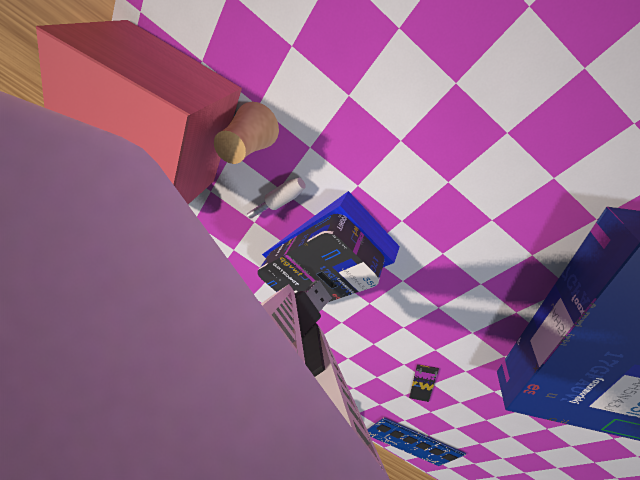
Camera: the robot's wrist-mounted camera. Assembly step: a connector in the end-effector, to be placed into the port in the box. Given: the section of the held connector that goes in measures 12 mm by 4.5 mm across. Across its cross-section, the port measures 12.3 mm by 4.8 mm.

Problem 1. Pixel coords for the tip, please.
x=323, y=289
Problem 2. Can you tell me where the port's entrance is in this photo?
x=327, y=280
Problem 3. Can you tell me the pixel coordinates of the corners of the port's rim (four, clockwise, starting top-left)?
x=316, y=274, x=322, y=271, x=337, y=286, x=331, y=288
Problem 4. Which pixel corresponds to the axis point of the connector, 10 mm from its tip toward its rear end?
x=311, y=301
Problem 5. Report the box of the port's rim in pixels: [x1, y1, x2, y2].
[316, 271, 337, 288]
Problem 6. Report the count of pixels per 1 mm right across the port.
1.9
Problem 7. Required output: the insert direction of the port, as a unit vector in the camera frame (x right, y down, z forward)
[0.34, -0.65, 0.68]
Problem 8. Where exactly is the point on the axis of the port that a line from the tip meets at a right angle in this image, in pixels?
x=322, y=291
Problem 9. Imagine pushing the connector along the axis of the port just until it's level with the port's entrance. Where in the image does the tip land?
x=328, y=278
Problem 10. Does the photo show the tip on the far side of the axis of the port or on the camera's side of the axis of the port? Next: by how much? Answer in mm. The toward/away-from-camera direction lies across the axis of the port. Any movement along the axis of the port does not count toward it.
1.9 mm to the camera's side
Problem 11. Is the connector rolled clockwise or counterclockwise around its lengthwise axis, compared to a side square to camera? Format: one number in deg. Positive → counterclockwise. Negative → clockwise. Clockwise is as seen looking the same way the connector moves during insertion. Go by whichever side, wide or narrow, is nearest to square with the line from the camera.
-18
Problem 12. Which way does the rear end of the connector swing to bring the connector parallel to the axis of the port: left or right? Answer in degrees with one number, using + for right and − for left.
17
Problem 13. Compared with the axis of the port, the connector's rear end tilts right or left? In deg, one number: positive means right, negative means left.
-17
